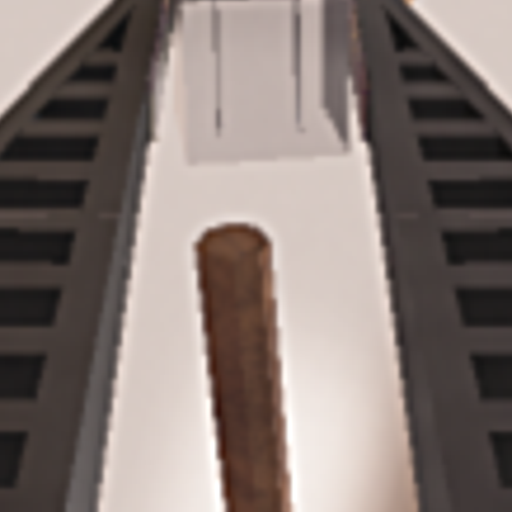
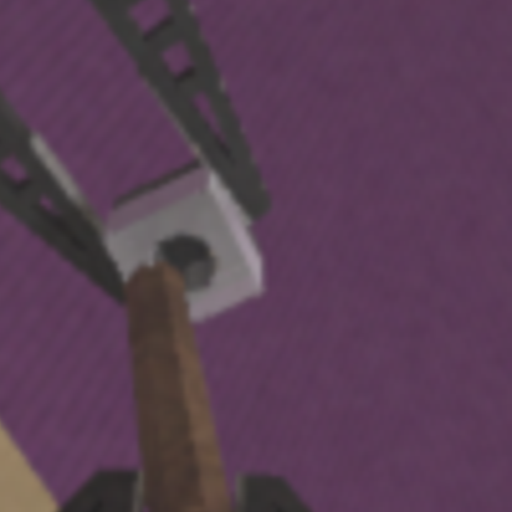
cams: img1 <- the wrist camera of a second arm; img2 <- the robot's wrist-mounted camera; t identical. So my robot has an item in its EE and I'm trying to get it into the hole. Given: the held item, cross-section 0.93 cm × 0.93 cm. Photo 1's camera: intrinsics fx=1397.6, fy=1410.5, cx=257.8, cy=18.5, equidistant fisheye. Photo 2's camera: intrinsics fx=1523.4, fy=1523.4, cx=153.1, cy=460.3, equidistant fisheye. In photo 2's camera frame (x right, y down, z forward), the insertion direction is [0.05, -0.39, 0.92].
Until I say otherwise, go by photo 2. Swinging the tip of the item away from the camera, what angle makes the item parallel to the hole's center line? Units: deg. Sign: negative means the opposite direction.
+1
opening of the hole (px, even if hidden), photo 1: [258, 133]
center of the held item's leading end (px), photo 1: [231, 238]
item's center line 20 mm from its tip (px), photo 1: [244, 368]
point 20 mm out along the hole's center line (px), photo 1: [260, 277]
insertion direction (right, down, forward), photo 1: [-0.02, -0.97, -0.25]
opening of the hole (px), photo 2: [182, 264]
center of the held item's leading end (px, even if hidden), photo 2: [154, 289]
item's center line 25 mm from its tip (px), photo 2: [163, 344]
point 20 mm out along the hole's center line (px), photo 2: [179, 299]
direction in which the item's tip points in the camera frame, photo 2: [-0.05, -0.41, 0.91]
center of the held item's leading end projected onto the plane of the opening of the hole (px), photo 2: [158, 267]
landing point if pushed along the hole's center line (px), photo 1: [229, 138]
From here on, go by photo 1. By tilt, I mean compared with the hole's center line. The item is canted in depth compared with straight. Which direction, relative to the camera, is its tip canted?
Toward the camera
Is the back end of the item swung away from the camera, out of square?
Yes
